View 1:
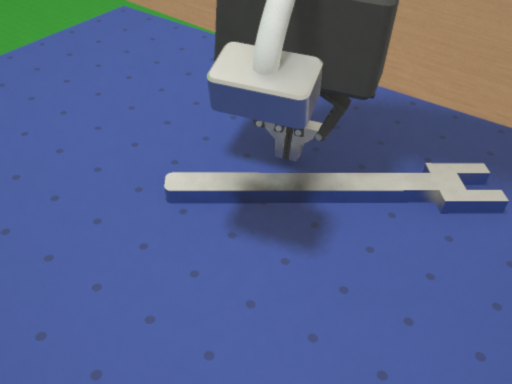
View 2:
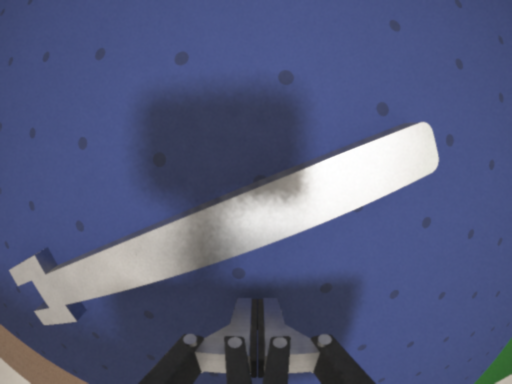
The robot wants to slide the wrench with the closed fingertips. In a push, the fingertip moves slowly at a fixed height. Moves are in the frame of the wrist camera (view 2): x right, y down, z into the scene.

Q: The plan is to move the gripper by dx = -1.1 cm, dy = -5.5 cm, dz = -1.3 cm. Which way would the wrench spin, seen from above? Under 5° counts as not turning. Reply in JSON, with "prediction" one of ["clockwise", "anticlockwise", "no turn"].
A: {"prediction": "anticlockwise"}
